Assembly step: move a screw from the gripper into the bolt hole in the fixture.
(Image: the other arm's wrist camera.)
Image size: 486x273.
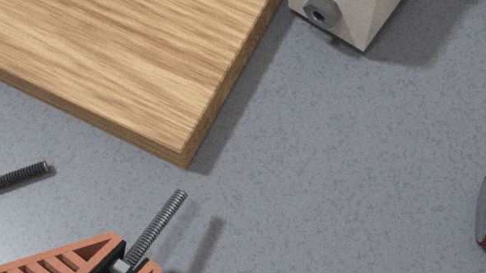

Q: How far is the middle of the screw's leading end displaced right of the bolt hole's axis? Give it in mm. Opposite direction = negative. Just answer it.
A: 0.0
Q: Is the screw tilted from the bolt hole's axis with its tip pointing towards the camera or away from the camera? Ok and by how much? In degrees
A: Away, 15.5°
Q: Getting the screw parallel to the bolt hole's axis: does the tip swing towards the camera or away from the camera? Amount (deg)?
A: Towards, 15.5°
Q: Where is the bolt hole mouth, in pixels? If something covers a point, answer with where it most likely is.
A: (318, 17)
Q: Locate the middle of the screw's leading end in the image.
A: (182, 192)
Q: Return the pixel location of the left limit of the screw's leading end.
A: (177, 188)
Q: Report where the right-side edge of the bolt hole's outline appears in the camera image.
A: (324, 21)
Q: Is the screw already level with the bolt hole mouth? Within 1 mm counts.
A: No
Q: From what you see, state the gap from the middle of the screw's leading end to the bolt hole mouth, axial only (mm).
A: 70.0 mm
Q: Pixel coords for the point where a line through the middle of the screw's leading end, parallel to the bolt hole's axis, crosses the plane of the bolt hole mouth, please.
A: (318, 17)
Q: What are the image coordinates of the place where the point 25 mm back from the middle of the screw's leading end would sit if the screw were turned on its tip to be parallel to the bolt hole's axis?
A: (124, 267)
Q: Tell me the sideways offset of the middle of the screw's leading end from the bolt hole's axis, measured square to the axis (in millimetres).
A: 0.0 mm
